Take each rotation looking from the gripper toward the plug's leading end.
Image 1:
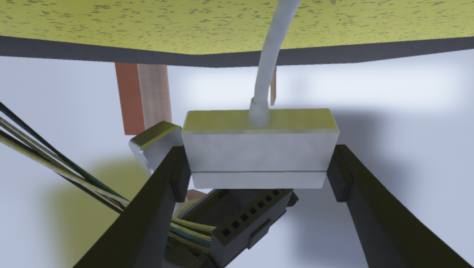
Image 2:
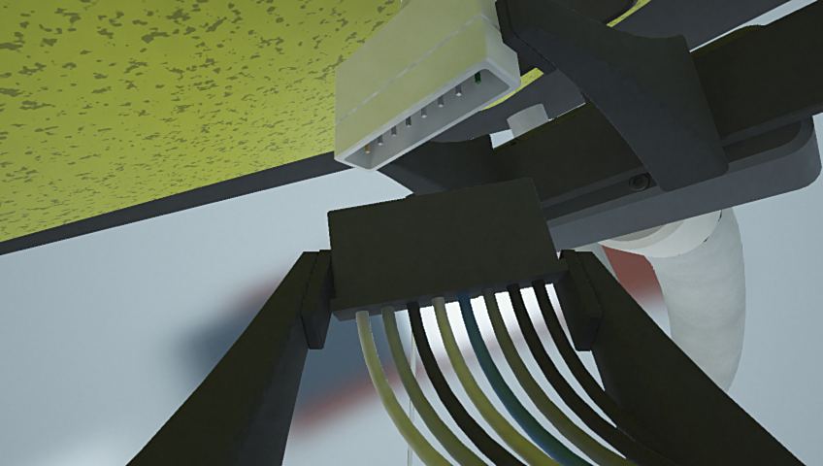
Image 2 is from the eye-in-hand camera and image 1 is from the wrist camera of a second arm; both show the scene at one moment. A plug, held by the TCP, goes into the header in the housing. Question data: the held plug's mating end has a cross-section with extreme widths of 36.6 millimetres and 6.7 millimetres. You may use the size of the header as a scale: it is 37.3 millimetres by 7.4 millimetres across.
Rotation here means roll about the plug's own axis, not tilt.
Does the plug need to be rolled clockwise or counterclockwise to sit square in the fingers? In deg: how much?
1° clockwise
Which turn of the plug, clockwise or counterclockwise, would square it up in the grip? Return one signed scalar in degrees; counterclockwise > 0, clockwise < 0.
-1
